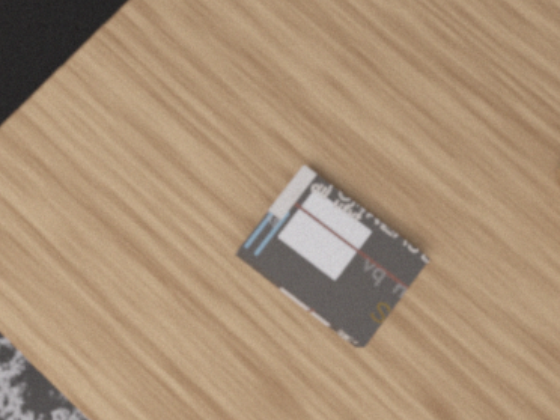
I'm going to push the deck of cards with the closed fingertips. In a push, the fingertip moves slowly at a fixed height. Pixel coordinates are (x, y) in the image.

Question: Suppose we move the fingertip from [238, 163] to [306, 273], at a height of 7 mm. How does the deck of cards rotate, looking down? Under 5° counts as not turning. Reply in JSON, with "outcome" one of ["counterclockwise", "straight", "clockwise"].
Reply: {"outcome": "counterclockwise"}
